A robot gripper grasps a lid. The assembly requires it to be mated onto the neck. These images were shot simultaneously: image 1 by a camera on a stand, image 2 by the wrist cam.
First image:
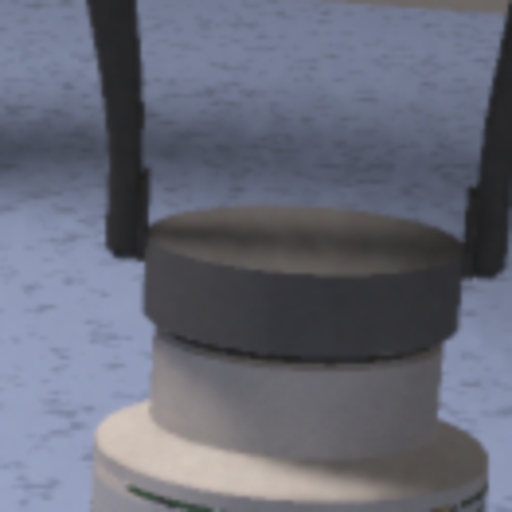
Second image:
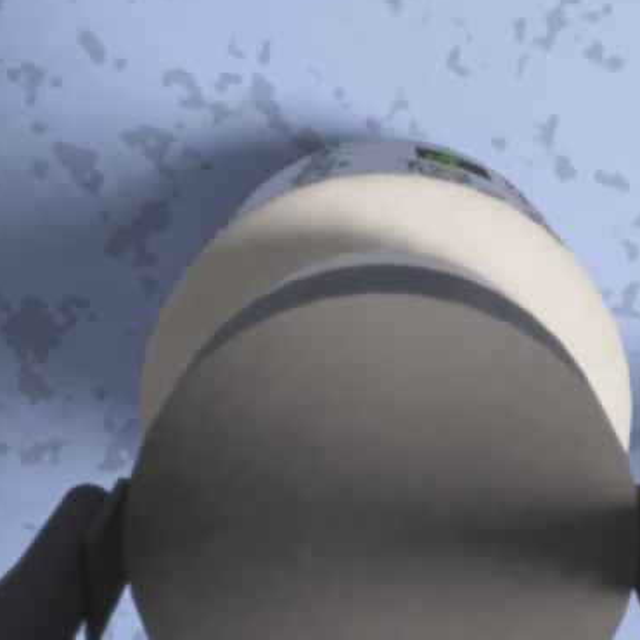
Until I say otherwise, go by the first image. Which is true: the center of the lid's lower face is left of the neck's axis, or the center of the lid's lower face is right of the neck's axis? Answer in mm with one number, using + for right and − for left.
0.0
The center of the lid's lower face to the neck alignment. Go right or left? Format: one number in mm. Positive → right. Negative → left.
0.0
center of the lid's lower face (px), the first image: [299, 318]
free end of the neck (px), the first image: [298, 329]
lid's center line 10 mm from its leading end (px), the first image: [302, 265]
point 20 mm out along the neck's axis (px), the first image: [305, 223]
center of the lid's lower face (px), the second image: [384, 487]
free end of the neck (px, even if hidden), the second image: [384, 481]
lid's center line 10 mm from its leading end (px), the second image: [383, 524]
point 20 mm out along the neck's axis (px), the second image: [382, 557]
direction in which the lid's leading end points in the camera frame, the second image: [-0.02, -0.19, 0.98]
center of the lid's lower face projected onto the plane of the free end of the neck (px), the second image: [384, 481]
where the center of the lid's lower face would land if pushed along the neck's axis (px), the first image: [298, 329]
